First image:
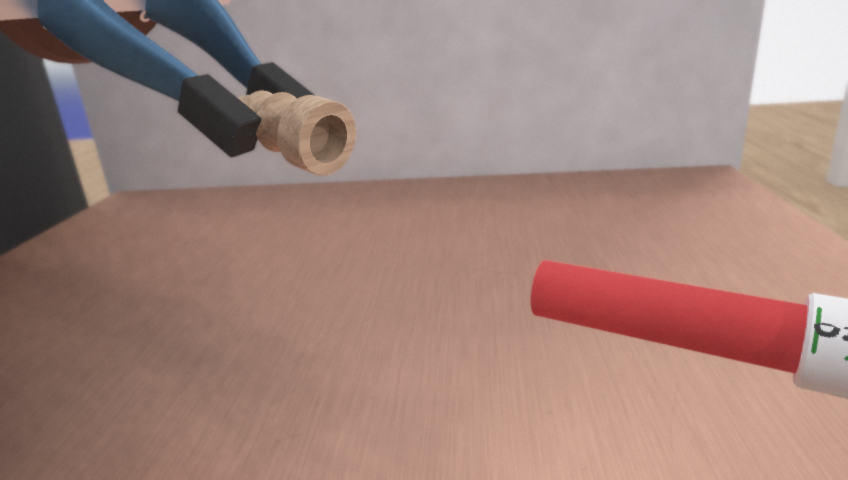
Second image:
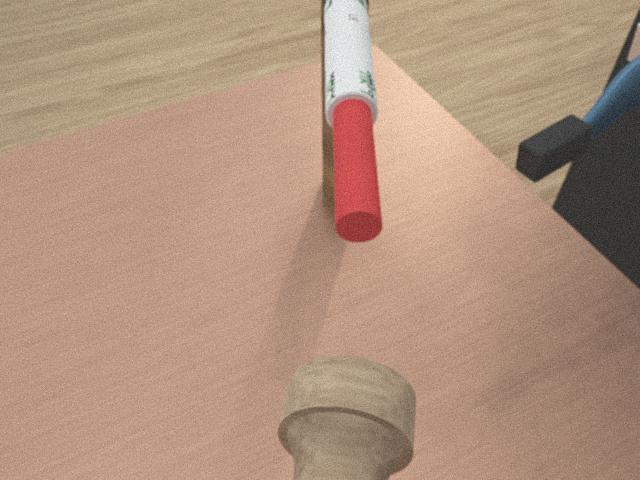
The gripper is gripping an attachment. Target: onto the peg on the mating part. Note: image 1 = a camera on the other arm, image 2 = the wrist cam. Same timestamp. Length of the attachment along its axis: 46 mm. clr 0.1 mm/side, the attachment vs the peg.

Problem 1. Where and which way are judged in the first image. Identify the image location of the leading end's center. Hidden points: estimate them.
[329, 139]
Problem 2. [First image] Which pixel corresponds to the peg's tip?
[540, 287]
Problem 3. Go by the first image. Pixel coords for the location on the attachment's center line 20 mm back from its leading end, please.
[283, 123]
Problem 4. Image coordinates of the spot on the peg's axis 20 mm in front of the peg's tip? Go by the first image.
[463, 272]
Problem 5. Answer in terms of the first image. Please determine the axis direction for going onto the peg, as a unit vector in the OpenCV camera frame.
[0.85, 0.15, -0.50]
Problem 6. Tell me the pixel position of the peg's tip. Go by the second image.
[359, 227]
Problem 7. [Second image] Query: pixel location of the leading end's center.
[352, 393]
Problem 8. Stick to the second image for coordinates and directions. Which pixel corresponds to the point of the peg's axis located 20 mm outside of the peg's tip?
[362, 287]
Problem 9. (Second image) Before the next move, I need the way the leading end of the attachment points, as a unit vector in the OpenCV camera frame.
[0.17, -0.66, 0.73]
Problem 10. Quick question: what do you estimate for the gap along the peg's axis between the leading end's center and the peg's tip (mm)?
62.1
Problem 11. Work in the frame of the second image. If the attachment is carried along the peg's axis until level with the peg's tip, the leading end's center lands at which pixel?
[342, 143]
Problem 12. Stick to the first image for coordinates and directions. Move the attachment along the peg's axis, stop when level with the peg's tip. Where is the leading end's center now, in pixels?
[551, 156]
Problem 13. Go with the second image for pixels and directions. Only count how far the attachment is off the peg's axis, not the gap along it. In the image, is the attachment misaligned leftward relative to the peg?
Yes
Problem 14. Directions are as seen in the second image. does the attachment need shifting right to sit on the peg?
yes
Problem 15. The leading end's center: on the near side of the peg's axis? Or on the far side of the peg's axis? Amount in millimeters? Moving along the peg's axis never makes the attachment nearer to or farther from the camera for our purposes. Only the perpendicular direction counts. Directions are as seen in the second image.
29.8 mm to the near side
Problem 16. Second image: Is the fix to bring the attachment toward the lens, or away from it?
Away from the lens, 29.8 mm.
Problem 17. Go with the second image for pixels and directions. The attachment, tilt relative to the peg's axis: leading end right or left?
Right
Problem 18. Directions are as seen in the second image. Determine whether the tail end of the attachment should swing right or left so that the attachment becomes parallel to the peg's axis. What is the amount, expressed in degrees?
9.3° right
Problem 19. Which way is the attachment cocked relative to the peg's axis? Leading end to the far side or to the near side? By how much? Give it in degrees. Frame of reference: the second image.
8.4° to the far side
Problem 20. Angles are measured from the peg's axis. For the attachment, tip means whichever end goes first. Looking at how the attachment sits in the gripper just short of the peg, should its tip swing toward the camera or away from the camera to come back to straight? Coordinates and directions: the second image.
Its tip should swing 8.4° toward the camera.
